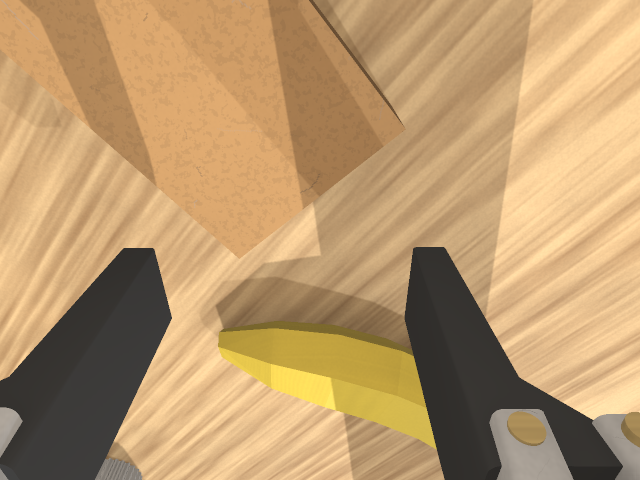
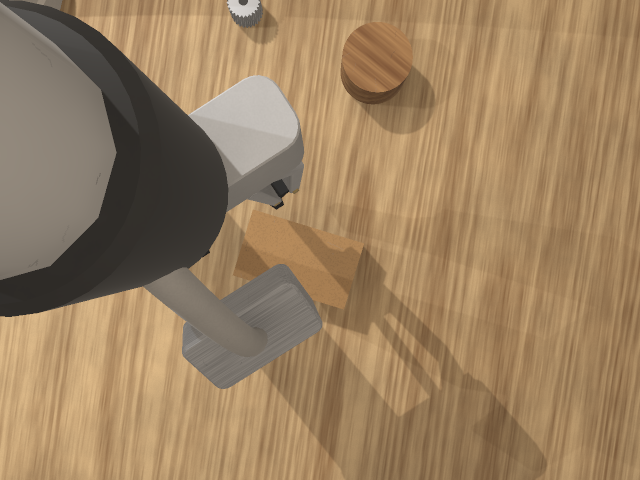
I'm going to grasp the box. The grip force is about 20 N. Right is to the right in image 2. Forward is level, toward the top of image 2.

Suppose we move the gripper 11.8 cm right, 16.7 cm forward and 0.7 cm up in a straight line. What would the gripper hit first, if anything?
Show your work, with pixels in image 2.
Path of the gripper's tip: (235, 219) to (388, 0)
Height above the table: 3.9 cm to 4.6 cm
Nothing is in the way.
Answer: Nothing
